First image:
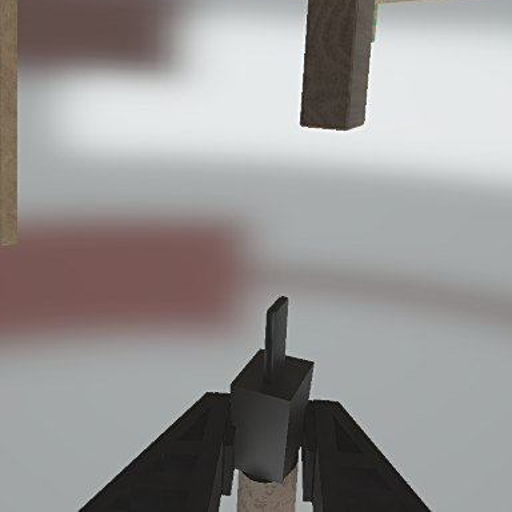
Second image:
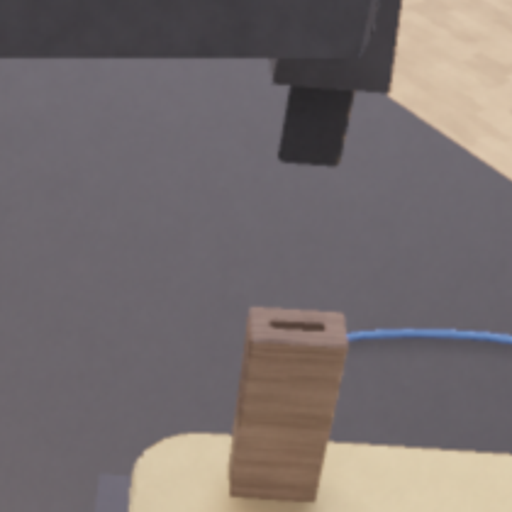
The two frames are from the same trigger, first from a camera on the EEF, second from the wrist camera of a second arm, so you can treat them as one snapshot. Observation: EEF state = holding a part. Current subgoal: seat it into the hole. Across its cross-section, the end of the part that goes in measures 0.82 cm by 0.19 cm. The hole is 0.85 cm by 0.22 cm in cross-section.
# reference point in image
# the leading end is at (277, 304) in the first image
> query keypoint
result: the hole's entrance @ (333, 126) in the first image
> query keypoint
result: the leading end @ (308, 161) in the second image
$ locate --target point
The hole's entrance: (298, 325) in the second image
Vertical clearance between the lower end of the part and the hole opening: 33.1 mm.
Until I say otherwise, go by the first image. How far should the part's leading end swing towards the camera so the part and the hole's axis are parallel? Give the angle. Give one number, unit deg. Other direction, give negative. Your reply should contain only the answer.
-1

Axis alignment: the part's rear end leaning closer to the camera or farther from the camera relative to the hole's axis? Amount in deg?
Farther, 1 degree

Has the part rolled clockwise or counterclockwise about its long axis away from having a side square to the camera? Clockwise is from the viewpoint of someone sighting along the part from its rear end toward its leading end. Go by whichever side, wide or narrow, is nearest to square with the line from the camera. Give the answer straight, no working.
Counterclockwise

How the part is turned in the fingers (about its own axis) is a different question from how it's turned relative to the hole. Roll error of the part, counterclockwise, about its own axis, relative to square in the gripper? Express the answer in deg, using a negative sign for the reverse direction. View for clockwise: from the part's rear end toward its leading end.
+19

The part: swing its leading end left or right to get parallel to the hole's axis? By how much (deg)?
0 degrees

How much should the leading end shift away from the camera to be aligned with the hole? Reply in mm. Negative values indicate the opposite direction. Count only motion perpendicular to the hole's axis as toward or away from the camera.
+1.2

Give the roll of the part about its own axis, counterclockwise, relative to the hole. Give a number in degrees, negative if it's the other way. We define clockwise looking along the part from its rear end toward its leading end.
+1

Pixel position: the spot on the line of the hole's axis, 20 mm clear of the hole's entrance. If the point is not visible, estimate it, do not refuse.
(325, 236)

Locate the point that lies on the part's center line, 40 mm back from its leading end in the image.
(266, 498)

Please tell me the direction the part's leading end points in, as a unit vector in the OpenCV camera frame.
[0.05, -0.99, -0.16]

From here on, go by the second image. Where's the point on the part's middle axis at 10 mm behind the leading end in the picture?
(321, 92)

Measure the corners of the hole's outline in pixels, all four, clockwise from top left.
(270, 319), (325, 322), (326, 331), (270, 328)

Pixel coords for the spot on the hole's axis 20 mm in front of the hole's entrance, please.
(316, 216)

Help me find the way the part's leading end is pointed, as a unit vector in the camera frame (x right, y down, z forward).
[-0.06, 0.77, 0.63]

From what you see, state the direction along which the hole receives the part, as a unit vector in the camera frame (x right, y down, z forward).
[-0.04, 0.77, 0.63]

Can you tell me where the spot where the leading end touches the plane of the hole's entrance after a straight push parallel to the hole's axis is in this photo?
(278, 353)

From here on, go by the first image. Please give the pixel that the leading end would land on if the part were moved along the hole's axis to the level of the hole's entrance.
(289, 123)
